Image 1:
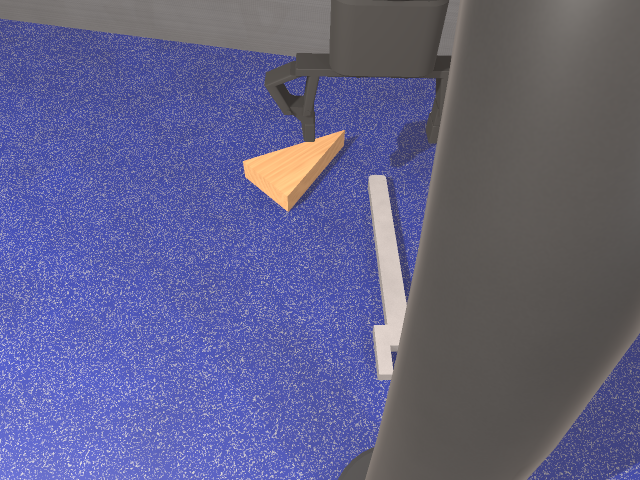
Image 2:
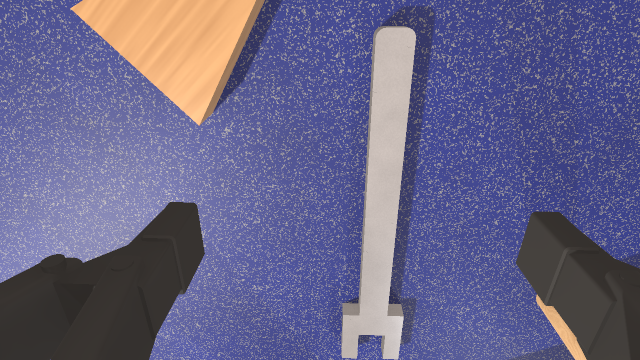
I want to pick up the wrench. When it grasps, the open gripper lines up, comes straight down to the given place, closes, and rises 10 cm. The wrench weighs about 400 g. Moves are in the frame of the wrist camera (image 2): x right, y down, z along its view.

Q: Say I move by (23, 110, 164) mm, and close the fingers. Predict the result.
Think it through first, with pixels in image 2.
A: Open fingertips: (303, 347) and (431, 351)
Their height above the table: 4 mm
Way in: clear.
The fingers overlap it by 7 mm from their tips.
Width at the pads: 40 mm
Once gripped, the pads press on it head-on.
Weight: about 400 g
Center of mass: (378, 239), 98 mm horizontally from the middle of where it's gripped
That's more twist than the pads can resist.
Answer: It swings in the fingers, since they grip too far from its center of mass.
